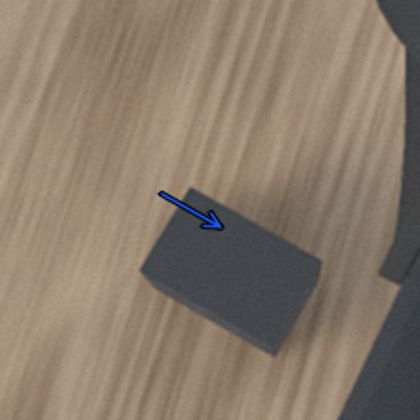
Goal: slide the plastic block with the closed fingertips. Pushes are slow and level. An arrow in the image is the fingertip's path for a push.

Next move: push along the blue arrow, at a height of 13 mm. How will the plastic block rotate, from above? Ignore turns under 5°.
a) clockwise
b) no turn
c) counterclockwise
a
